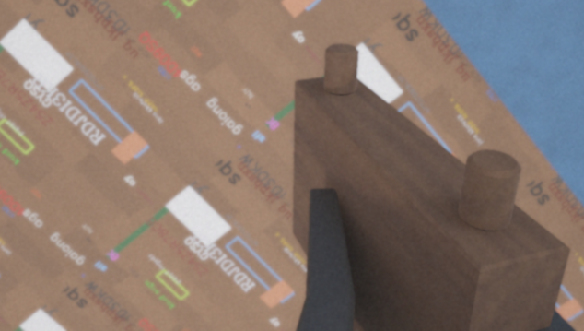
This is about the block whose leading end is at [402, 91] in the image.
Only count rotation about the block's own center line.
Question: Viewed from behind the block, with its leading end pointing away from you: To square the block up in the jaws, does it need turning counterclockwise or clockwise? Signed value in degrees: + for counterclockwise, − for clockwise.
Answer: 19
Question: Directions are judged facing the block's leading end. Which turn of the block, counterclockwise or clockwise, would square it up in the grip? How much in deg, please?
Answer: clockwise, 19°
